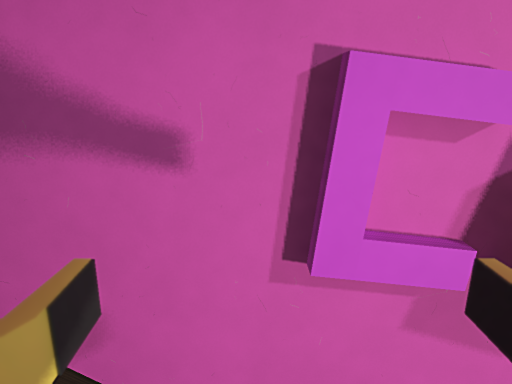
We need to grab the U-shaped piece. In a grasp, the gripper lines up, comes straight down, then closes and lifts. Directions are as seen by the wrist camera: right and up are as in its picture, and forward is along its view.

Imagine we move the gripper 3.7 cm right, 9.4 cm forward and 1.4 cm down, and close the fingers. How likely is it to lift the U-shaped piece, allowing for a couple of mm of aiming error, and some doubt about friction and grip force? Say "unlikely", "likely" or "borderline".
unlikely

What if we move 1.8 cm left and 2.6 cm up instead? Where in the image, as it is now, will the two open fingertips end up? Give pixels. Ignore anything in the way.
(34, 191) and (405, 192)

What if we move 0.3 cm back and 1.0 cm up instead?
(92, 251) and (476, 251)
